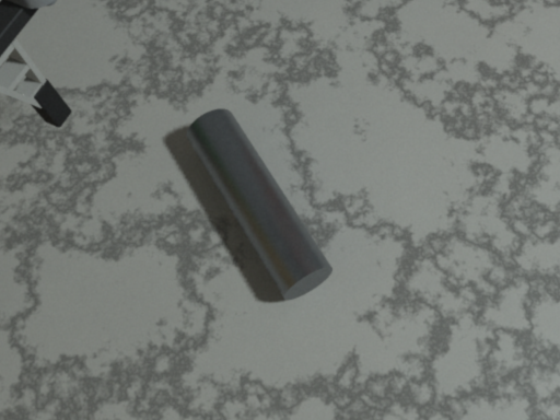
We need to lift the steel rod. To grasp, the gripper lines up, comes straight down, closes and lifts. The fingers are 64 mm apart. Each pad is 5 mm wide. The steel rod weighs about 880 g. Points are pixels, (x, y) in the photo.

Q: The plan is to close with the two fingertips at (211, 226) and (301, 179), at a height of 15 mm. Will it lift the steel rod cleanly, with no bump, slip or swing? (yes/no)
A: yes
